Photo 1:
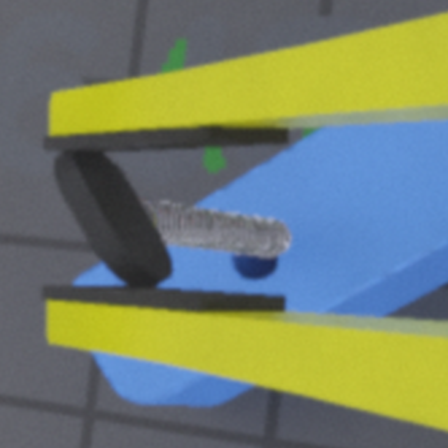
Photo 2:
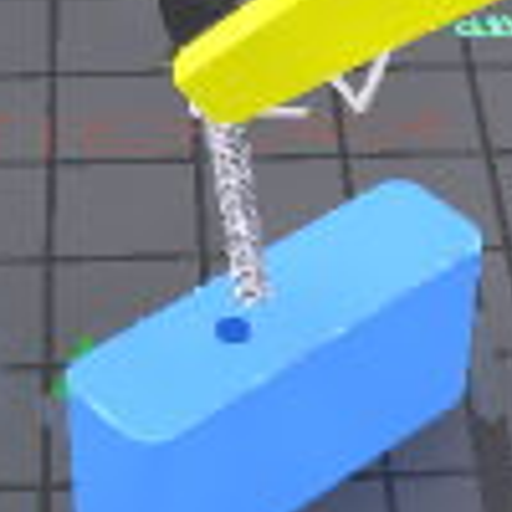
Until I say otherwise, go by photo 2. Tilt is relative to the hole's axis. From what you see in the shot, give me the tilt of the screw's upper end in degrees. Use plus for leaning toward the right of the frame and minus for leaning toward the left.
-7.2°
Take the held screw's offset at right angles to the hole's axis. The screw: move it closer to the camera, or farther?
Closer
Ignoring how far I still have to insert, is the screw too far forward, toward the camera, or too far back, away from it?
It's too far back.
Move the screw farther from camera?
No
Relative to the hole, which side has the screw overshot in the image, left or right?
Right
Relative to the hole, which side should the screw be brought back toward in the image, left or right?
Left
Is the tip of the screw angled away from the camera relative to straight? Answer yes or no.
yes
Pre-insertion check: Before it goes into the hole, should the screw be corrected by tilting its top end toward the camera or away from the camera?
Its top end should be tilted 2.8° away from the camera.
